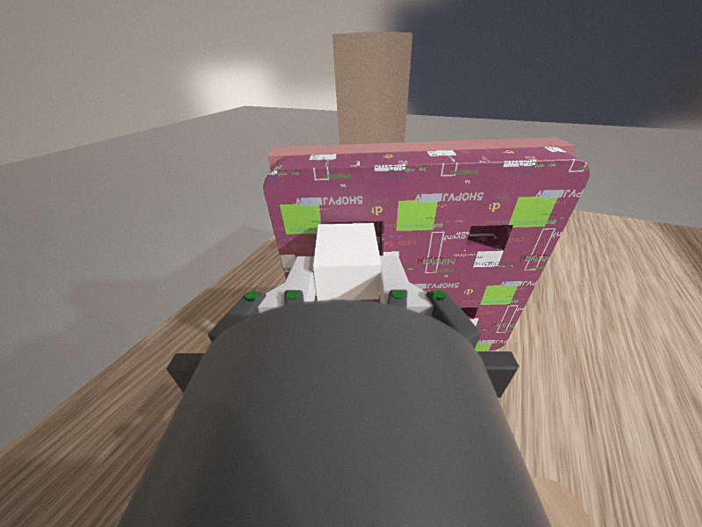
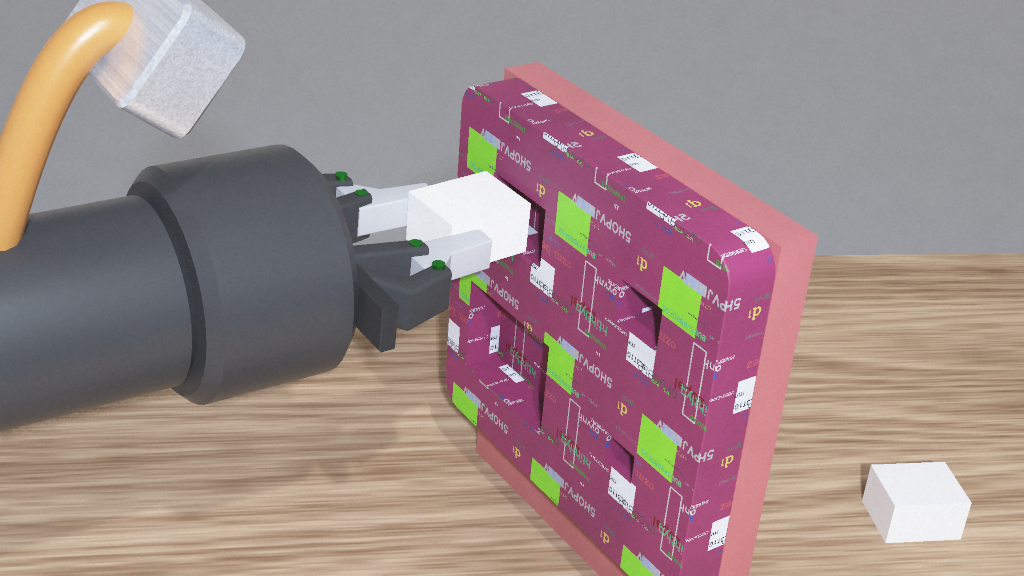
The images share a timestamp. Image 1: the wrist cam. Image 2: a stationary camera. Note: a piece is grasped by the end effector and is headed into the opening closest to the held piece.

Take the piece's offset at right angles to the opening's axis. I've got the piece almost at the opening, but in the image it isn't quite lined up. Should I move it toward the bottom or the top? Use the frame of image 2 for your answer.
bottom
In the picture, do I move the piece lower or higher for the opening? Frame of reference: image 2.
Move it lower in the picture.
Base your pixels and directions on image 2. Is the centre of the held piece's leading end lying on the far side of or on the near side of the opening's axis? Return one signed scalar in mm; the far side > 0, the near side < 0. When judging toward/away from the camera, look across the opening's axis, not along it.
0.8
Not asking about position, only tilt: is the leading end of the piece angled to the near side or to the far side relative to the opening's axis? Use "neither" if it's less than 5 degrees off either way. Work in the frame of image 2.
neither
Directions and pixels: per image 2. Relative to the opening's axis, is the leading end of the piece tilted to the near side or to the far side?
Far side
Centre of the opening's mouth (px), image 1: (352, 242)
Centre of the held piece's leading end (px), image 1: (346, 240)
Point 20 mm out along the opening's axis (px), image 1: (352, 265)
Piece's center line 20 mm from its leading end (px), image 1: (347, 263)
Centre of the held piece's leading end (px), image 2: (505, 210)
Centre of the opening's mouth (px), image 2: (516, 221)
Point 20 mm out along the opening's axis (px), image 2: (471, 233)
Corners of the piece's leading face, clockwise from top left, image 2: (486, 170), (530, 203), (525, 251), (482, 217)
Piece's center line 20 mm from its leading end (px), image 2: (461, 223)
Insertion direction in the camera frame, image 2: [0.83, -0.23, 0.51]
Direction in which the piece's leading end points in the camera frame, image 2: [0.80, -0.26, 0.54]
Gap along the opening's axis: 2.9 mm
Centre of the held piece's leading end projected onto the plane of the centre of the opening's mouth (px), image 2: (512, 209)
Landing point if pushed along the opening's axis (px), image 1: (346, 237)
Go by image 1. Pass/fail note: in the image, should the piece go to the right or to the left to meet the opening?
To the right
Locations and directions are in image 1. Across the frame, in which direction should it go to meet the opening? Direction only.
right
